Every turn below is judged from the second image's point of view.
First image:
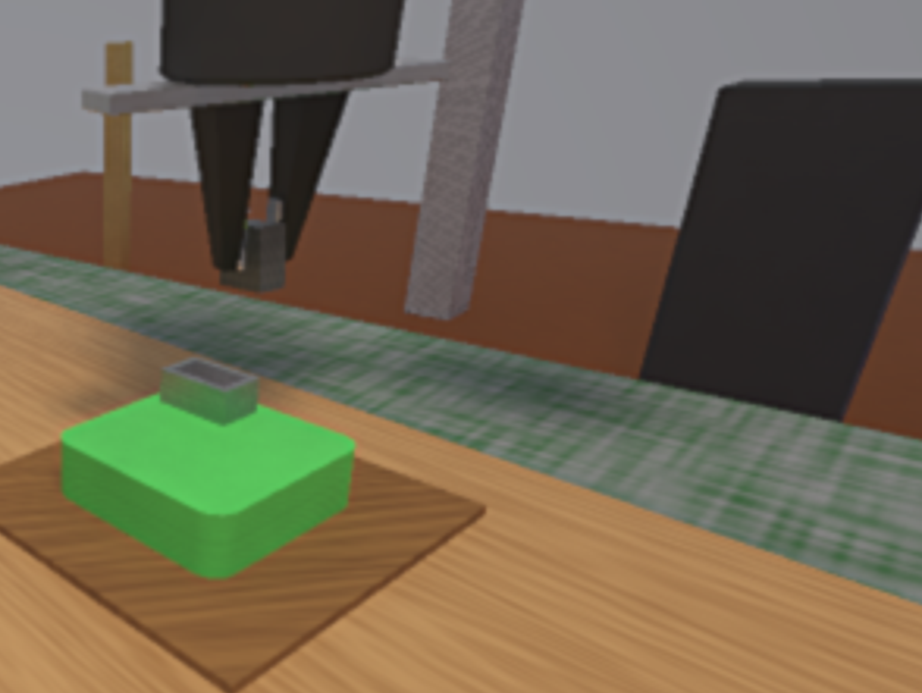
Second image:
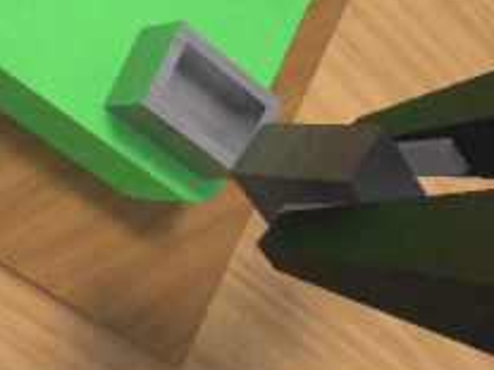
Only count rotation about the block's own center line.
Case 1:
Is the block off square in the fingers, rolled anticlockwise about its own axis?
Yes
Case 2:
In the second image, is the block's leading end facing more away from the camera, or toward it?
Away
